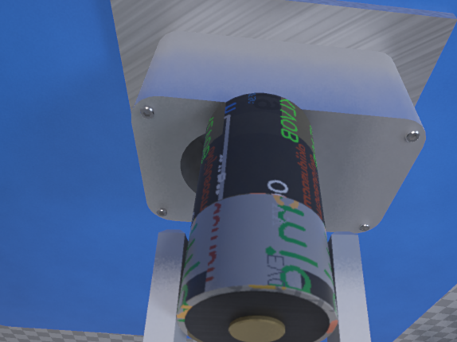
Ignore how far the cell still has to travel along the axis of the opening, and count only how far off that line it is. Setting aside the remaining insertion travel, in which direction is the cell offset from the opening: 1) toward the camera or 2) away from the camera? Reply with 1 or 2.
1
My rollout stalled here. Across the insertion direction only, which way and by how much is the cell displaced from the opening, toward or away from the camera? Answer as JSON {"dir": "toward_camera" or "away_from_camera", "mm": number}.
{"dir": "toward_camera", "mm": 15.8}
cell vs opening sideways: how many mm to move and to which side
8.2 mm, left
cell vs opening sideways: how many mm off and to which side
8.2 mm, right
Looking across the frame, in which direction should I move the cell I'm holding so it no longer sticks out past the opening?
To the left.
